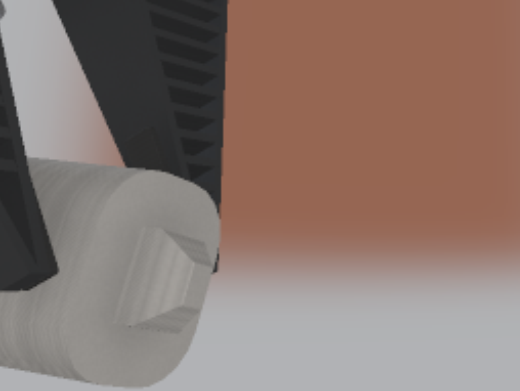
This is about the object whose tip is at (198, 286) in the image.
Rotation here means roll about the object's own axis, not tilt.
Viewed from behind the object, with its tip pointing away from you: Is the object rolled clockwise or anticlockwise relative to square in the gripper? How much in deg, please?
anticlockwise, 11 degrees

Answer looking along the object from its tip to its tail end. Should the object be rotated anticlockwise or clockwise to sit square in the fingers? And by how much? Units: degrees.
anticlockwise, 11 degrees
